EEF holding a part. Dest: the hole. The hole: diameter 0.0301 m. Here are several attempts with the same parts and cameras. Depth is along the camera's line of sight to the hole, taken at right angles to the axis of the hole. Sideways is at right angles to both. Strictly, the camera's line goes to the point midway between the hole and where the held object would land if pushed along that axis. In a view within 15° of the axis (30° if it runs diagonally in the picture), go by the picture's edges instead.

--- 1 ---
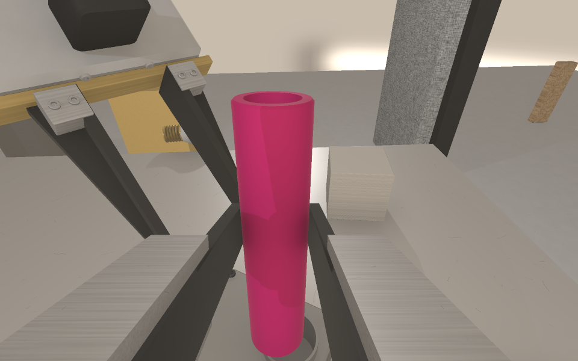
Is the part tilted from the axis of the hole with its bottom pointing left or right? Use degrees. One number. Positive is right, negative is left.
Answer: -2

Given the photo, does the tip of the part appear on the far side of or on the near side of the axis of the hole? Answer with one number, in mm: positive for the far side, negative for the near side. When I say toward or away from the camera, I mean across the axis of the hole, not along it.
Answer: 1.0

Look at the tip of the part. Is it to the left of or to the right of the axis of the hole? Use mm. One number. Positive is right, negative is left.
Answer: -7.1
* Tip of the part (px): (277, 330)
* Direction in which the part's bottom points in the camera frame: [-0.01, 0.89, 0.46]

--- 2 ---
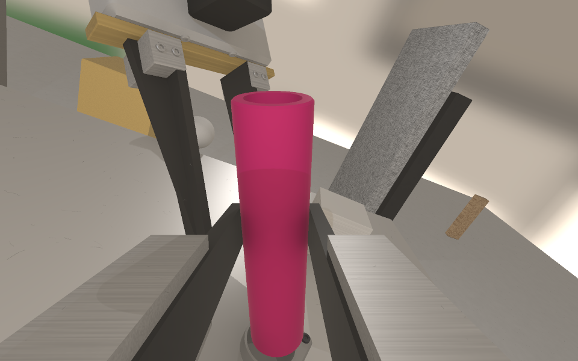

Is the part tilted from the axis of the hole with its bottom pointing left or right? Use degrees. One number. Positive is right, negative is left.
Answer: 19

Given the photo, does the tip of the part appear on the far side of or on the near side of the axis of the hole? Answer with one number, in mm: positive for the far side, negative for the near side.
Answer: 0.0

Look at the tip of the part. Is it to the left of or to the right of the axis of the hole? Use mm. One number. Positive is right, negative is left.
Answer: -0.1
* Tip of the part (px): (277, 330)
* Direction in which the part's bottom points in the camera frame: [-0.01, 0.89, 0.46]

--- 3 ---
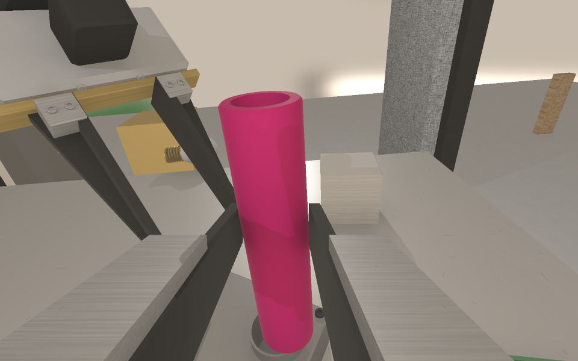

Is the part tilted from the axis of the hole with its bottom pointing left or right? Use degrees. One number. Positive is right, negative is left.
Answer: 0

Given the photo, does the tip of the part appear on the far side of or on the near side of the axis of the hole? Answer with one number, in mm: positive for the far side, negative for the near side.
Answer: -1.4

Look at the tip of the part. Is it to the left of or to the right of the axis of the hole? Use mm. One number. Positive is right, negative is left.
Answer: 5.9
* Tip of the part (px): (287, 326)
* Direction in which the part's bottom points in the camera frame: [0.07, 0.87, 0.48]

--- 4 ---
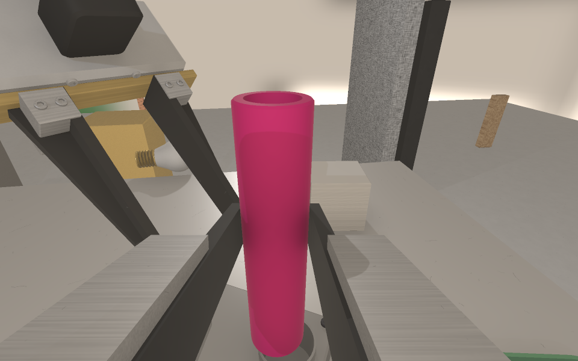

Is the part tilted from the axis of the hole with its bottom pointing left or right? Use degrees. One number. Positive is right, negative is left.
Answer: 0

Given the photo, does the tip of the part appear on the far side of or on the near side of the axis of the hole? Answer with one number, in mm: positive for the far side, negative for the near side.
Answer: 4.5

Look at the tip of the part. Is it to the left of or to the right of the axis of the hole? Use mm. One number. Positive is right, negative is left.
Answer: -5.4
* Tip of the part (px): (277, 330)
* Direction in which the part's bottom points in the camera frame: [-0.01, 0.89, 0.46]
